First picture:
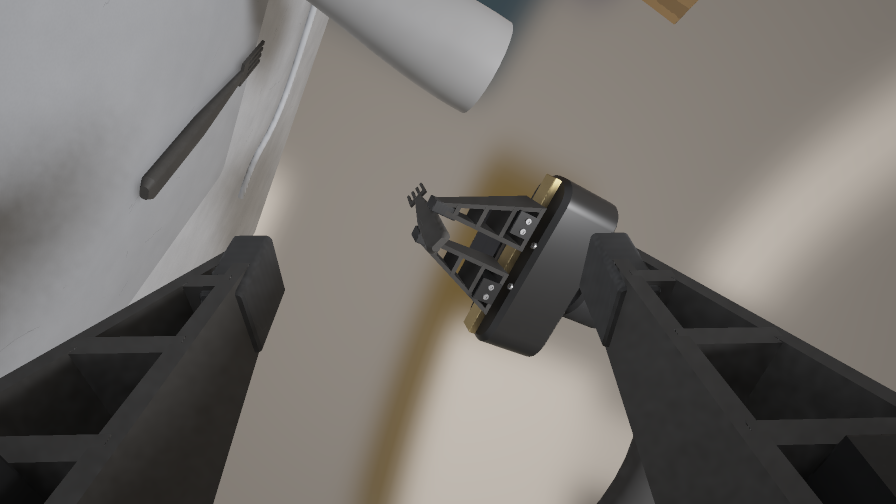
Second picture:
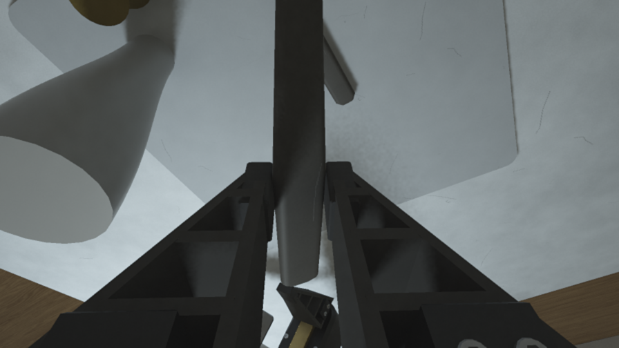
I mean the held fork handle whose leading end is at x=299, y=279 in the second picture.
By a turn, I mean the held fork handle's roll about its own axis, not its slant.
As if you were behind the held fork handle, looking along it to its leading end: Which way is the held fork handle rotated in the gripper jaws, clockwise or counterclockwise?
counterclockwise
